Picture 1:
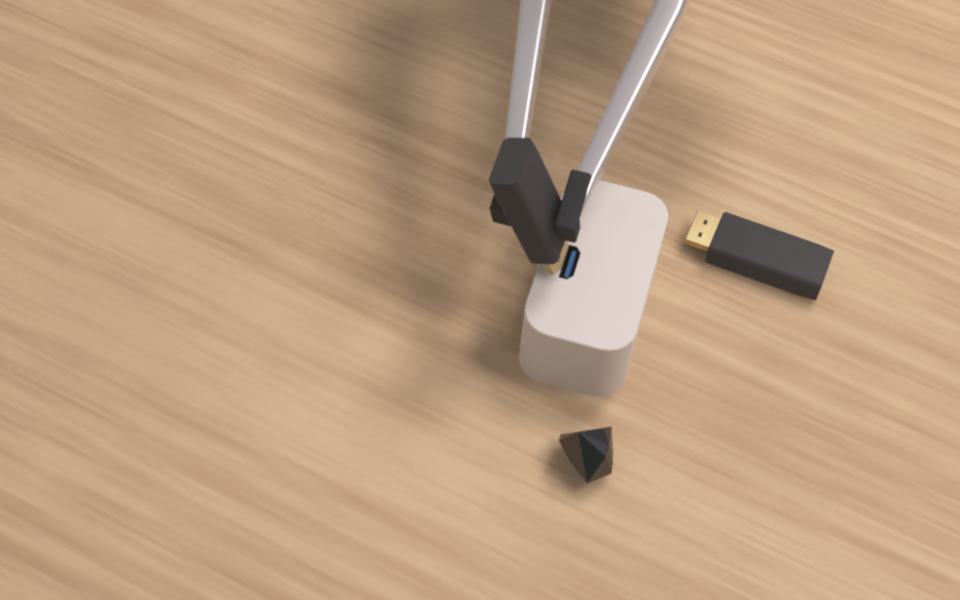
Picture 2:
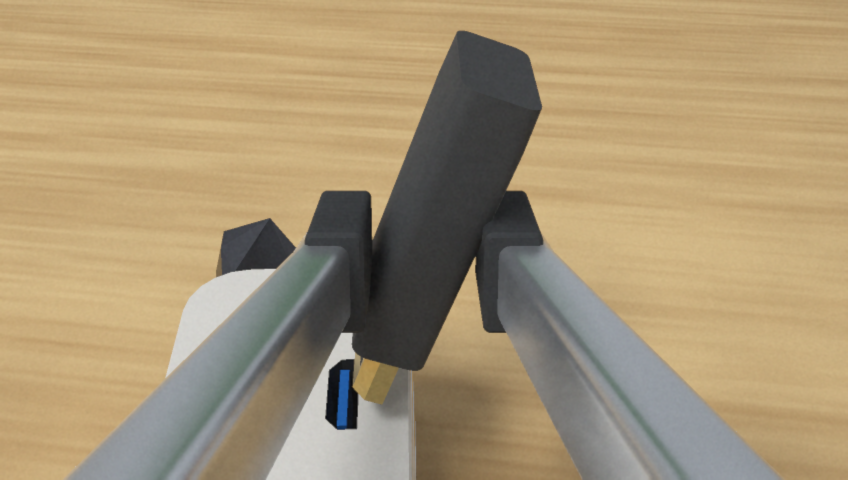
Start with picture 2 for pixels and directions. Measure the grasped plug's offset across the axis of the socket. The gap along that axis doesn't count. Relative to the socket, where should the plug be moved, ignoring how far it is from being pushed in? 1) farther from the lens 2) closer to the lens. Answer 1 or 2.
2
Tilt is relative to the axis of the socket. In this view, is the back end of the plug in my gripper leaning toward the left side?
No
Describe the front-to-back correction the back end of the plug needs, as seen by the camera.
Leaning toward the camera
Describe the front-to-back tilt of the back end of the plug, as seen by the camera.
Leaning away from the camera
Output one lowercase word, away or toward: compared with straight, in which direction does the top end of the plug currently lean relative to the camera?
away
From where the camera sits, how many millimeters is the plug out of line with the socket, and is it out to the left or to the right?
4.1 mm, to the right
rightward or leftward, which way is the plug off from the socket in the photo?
rightward
